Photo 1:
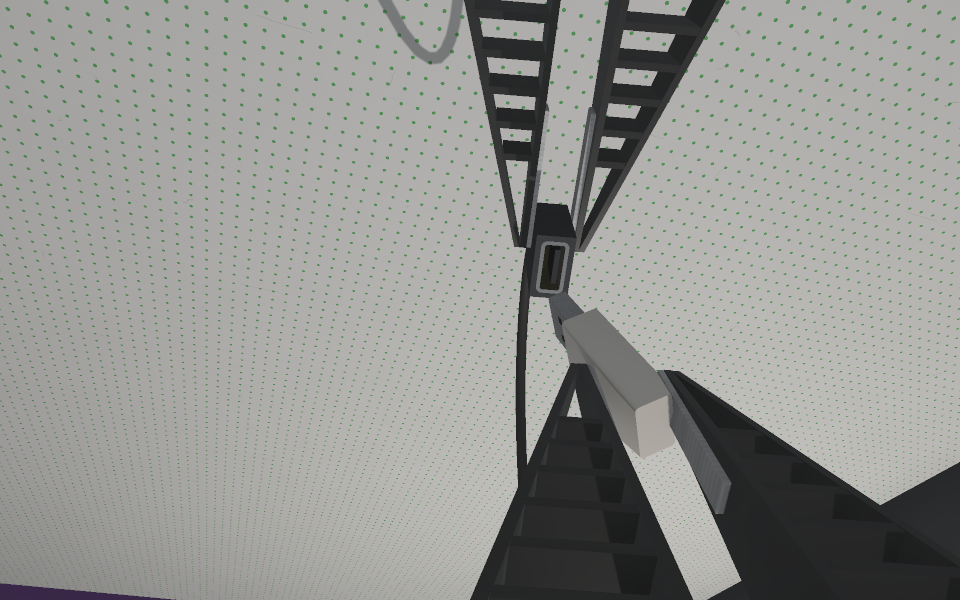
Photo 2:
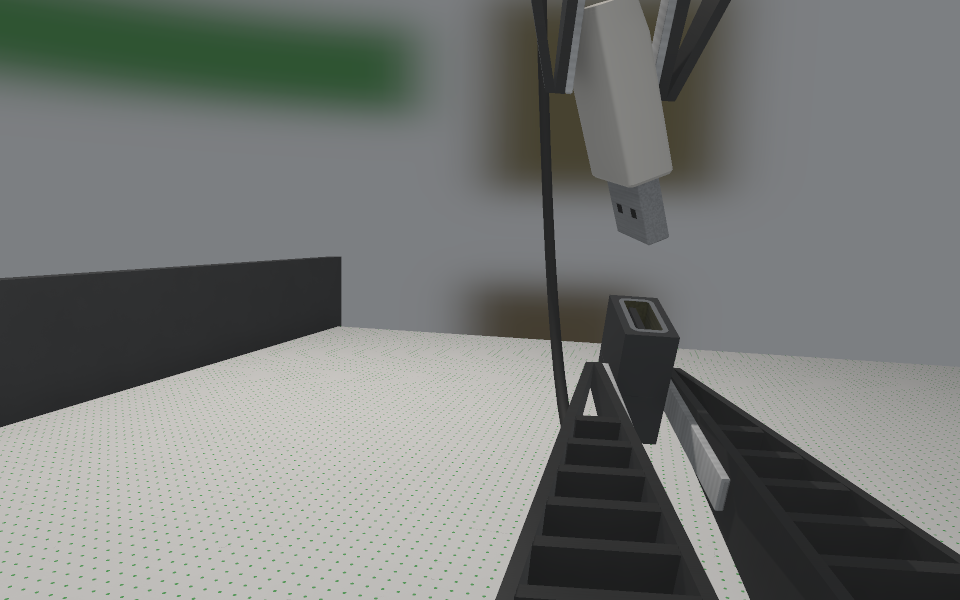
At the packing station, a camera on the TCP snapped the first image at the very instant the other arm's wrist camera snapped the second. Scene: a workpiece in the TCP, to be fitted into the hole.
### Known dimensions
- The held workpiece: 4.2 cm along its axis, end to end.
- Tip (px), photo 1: (560, 314)
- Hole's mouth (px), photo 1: (552, 268)
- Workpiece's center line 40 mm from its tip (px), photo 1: (651, 421)
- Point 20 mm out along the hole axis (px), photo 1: (559, 306)
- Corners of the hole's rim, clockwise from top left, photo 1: (545, 244), (565, 246), (558, 290), (539, 289)
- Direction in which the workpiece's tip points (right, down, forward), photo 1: [-0.32, -0.48, 0.81]
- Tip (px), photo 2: (642, 234)
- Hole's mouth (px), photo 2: (642, 314)
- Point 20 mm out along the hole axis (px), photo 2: (661, 215)
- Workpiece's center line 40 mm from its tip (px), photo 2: (599, 14)
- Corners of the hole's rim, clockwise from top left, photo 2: (623, 300), (648, 302), (663, 330), (635, 328)
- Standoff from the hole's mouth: 14.5 mm
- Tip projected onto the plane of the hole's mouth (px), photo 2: (630, 303)
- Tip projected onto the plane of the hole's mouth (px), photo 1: (555, 286)

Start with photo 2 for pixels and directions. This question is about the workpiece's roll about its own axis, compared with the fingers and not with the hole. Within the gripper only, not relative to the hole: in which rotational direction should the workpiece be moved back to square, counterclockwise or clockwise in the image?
Clockwise

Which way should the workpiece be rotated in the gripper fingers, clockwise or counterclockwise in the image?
Clockwise

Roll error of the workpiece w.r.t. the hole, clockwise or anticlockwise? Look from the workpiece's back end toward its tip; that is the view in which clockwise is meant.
Anticlockwise

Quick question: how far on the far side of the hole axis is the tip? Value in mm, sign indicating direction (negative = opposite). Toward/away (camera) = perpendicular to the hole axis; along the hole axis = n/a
4.5

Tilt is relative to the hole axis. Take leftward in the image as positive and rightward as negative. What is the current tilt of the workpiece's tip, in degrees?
-19.4°

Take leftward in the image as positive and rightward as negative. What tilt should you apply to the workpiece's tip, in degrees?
19.4°

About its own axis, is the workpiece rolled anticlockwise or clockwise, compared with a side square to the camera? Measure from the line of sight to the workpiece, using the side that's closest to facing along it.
Anticlockwise
